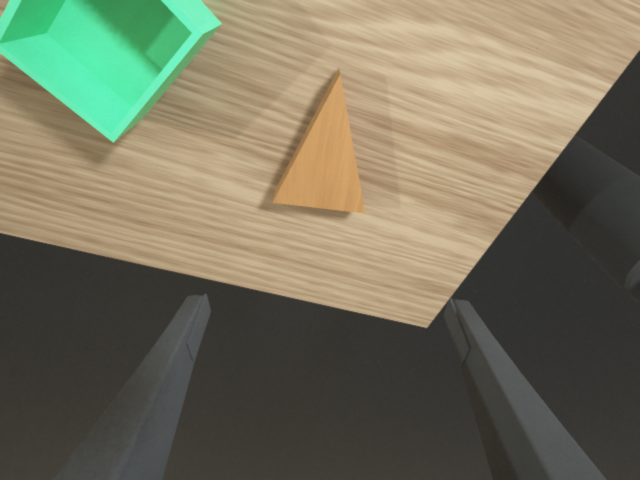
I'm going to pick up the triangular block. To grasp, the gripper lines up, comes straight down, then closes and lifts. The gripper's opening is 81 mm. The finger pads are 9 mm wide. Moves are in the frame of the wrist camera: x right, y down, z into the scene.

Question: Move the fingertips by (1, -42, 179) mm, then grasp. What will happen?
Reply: The fingers miss it, and close on air.
